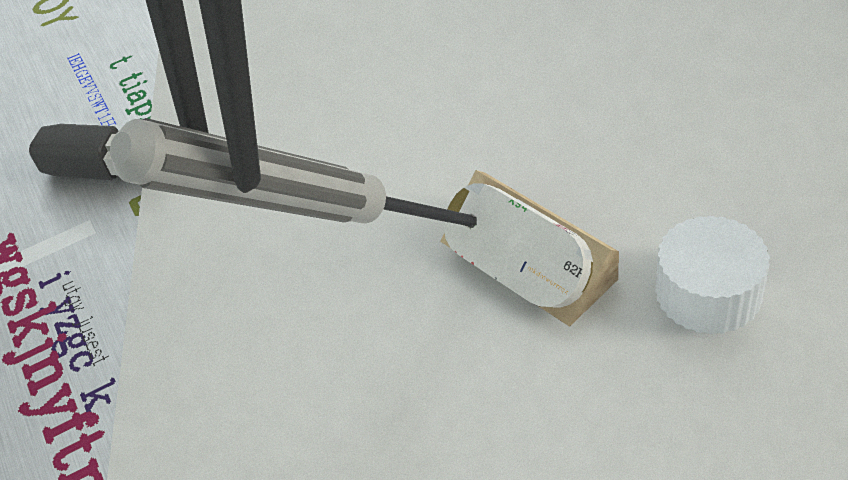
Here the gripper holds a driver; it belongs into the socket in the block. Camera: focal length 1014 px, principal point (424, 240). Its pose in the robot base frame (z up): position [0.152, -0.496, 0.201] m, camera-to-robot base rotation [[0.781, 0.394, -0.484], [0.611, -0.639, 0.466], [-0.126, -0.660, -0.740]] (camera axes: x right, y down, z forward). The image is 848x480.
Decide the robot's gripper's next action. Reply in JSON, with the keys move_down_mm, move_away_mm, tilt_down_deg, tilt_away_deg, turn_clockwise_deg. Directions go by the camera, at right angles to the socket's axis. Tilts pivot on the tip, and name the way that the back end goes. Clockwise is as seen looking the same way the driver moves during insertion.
{"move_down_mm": 0.1, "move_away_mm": 0.0, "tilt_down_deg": 0, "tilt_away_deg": 0, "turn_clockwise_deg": 0}
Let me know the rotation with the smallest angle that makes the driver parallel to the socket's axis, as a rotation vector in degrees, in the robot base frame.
[0, 0, 0]
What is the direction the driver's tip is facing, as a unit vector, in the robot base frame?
[0.08, 0.67, -0.74]
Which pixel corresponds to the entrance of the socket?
(470, 221)
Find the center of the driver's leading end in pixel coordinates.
(470, 220)
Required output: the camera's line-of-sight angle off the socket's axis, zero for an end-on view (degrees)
33
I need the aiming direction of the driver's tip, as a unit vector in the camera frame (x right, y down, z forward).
[0.56, 0.09, 0.82]
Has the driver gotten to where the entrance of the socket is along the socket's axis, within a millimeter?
Yes
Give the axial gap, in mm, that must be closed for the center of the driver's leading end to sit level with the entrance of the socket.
0 mm
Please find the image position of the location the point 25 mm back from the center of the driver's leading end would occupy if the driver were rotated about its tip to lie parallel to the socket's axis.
(414, 209)
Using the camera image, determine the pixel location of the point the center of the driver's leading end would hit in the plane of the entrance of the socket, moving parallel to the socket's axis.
(470, 220)
